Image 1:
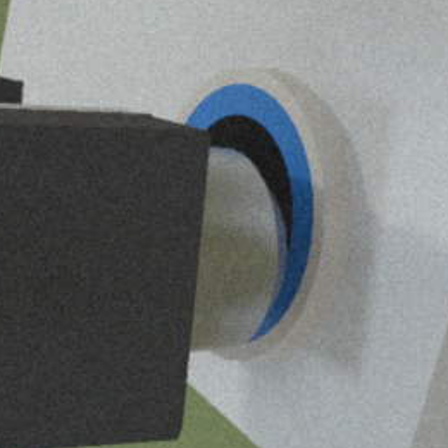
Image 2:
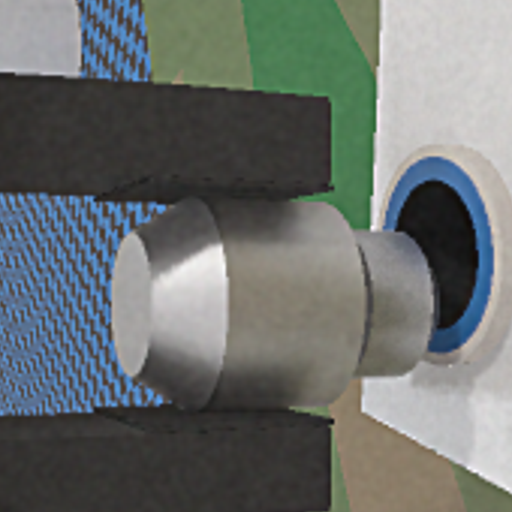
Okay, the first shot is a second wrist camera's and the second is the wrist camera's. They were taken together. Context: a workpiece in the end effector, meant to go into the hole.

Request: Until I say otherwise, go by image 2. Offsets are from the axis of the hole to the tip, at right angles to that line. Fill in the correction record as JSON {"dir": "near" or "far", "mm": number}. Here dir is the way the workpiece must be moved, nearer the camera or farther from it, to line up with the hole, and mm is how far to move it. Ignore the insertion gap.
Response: {"dir": "near", "mm": 2}
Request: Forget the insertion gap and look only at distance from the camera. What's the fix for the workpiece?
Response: Move it toward the camera.
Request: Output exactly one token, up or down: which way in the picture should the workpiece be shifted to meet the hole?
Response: up
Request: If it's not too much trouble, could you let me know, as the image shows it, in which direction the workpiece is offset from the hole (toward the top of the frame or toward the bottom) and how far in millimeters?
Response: Toward the bottom of the frame, 6 mm
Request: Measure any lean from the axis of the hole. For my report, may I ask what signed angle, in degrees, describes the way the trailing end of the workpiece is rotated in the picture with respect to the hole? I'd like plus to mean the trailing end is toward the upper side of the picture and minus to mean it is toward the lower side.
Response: +3°
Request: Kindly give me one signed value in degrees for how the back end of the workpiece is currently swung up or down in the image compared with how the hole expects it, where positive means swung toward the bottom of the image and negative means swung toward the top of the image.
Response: -3°
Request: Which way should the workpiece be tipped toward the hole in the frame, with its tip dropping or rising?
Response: rising
